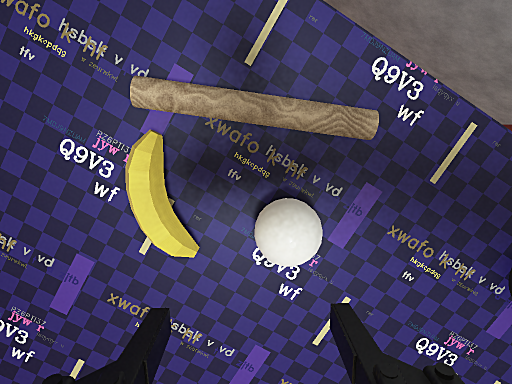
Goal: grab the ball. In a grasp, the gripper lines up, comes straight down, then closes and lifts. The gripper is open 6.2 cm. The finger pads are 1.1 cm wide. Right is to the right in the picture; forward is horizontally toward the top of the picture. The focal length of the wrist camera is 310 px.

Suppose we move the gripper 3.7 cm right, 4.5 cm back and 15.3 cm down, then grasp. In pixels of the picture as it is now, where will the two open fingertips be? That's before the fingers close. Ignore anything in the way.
(257, 259) and (325, 257)

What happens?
It slips out as the fingers close.

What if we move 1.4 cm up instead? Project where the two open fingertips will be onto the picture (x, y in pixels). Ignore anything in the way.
(160, 345) and (340, 340)

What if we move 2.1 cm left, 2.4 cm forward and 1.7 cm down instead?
(127, 245) and (273, 242)

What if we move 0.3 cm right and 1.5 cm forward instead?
(176, 284) and (340, 280)
